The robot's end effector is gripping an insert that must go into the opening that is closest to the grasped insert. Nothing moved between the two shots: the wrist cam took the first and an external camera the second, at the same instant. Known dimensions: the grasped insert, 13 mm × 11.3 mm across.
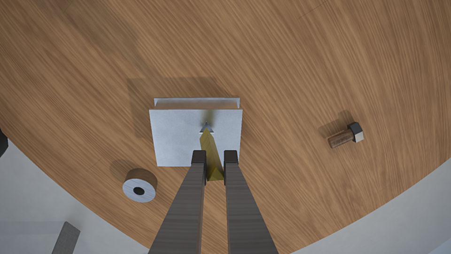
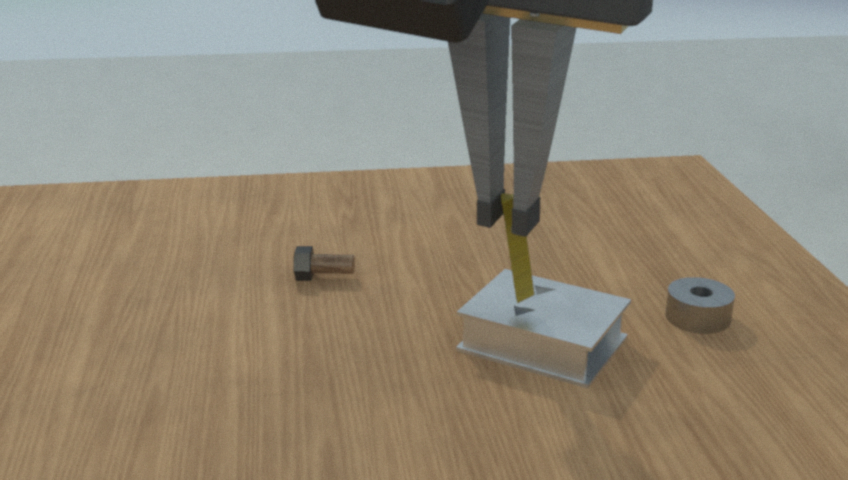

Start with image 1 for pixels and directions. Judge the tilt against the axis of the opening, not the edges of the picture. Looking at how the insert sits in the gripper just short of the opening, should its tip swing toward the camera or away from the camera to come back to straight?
Its tip should swing 9° toward the camera.

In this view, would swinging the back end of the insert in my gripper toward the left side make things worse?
No
